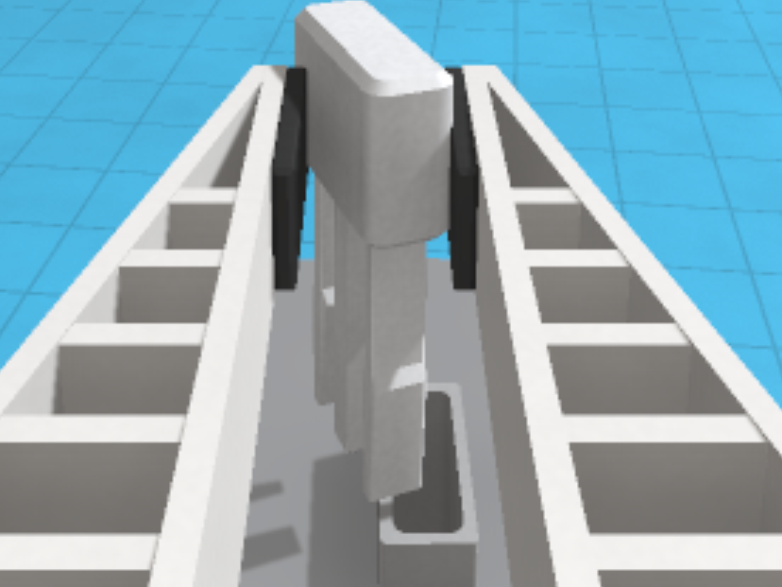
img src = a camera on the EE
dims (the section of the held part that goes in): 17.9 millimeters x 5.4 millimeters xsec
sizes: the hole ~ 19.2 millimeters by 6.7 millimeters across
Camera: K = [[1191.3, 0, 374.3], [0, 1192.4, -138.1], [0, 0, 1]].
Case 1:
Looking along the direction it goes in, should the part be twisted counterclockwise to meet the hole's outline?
No.
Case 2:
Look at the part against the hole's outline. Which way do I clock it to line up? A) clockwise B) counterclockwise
A
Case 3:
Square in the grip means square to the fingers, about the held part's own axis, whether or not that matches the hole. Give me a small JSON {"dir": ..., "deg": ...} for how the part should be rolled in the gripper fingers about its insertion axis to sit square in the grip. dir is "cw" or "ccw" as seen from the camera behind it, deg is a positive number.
{"dir": "cw", "deg": 22}
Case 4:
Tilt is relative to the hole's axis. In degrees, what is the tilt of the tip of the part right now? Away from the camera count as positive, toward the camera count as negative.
-2°
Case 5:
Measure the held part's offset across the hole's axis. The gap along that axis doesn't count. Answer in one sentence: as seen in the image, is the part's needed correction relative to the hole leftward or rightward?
Its needed correction is rightward.
